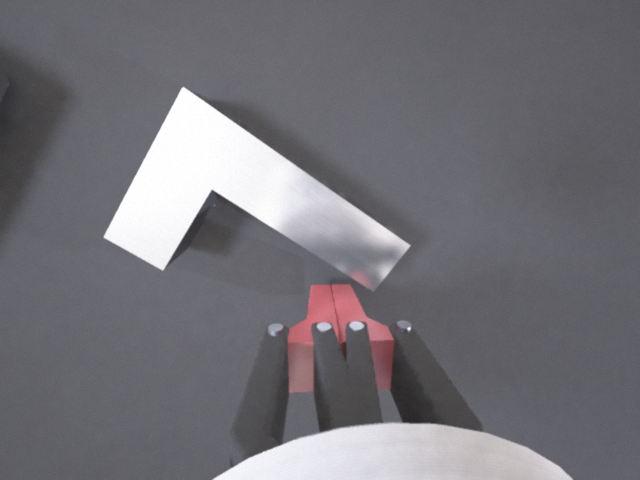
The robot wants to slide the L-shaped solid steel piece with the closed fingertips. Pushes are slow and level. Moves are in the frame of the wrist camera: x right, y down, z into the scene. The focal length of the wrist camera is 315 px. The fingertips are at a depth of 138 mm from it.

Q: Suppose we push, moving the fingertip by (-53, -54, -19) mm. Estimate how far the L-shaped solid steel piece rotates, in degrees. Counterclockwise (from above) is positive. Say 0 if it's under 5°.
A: -10

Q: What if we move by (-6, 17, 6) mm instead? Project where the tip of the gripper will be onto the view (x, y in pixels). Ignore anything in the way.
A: (316, 338)

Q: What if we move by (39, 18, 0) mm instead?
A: (420, 346)

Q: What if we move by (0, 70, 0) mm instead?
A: (330, 464)
